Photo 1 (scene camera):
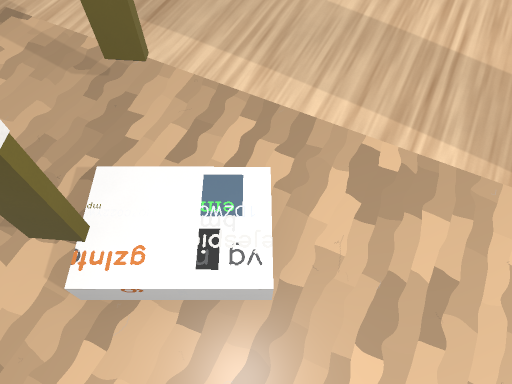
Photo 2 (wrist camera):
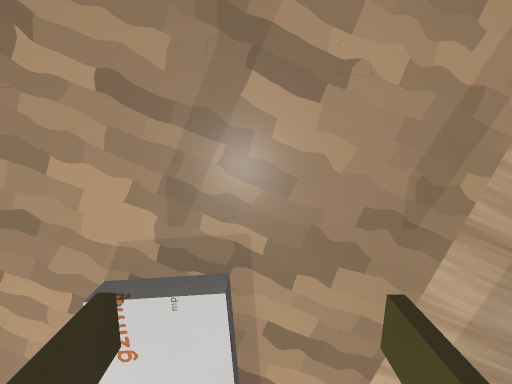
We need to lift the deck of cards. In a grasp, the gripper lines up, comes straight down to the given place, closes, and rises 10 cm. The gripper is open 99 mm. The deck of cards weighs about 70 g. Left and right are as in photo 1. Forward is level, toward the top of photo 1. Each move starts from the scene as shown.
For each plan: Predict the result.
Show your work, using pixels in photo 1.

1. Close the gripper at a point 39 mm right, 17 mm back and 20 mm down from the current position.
Open fingertips: [164, 283] and [199, 112]
Their height above the table: 9 mm
Way in: a finger hits the deck of cards at [134, 288].
Answer: A finger hits the deck of cards on the way in.

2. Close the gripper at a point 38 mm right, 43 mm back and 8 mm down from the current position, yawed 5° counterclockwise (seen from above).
Open fingertips: [182, 133] and [156, 341]
Their height above the table: 21 mm
Way in: clear.
Between the pads: nothing. They close 4 mm short of it.
Answer: The fingers miss it, and close on air.
